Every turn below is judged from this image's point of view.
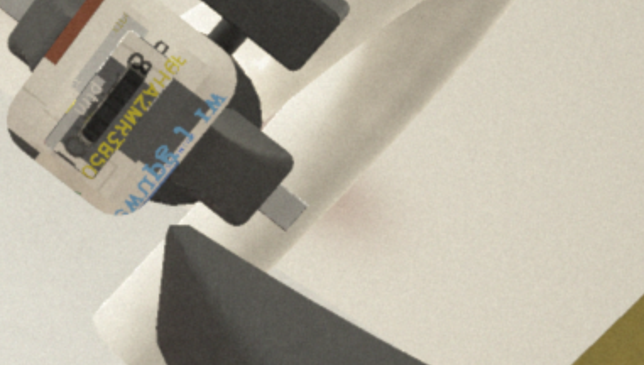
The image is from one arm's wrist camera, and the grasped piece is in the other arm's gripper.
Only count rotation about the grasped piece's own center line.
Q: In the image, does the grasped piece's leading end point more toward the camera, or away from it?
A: toward
